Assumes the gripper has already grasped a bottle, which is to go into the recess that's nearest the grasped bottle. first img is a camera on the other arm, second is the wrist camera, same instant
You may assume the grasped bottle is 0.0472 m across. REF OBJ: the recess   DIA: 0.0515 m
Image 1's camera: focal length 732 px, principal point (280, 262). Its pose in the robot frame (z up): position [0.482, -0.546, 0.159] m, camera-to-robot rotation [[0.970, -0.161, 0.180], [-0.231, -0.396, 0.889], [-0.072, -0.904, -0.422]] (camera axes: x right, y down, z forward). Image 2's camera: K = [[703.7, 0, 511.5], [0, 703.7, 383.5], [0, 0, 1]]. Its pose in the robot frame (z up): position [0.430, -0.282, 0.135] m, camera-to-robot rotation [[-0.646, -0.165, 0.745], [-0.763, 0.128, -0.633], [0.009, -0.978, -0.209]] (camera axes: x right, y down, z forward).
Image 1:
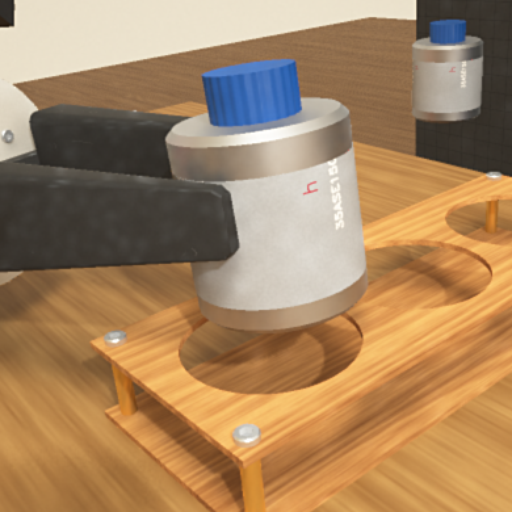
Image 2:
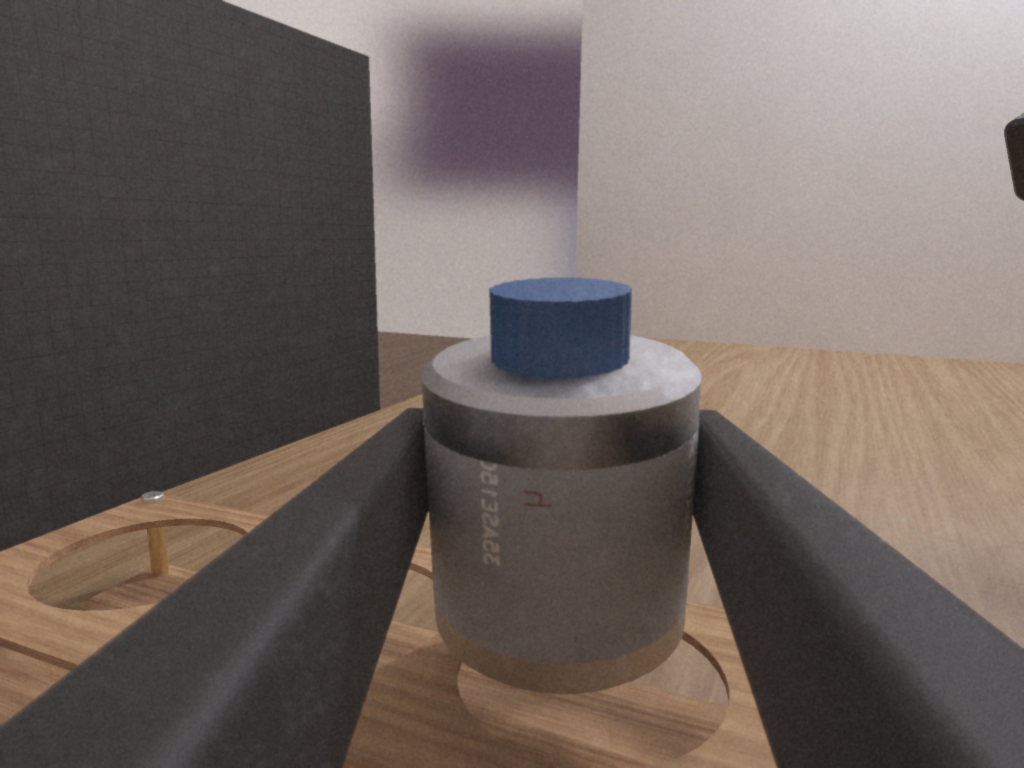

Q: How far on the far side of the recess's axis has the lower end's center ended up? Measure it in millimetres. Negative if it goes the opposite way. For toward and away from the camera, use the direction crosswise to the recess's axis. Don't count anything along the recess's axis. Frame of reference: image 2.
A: +1.4
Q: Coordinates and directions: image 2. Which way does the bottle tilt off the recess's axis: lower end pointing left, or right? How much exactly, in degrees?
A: 0.9° right
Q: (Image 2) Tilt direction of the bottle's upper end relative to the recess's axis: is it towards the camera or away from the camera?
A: Towards
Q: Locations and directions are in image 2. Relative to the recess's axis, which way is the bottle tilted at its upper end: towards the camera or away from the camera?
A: Towards
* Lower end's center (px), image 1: (284, 297)
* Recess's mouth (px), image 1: (270, 340)
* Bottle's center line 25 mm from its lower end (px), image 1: (271, 212)
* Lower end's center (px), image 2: (558, 613)
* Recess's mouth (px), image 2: (590, 670)
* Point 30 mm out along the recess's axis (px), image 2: (595, 525)
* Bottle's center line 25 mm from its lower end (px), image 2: (559, 496)
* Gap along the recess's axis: 10.9 mm
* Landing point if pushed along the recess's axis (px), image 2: (557, 664)
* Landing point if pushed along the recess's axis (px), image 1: (286, 330)
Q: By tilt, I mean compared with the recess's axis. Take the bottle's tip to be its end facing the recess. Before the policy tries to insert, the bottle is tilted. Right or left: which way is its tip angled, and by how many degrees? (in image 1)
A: Right, 3.9 degrees
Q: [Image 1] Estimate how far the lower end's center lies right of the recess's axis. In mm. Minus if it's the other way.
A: +4.9
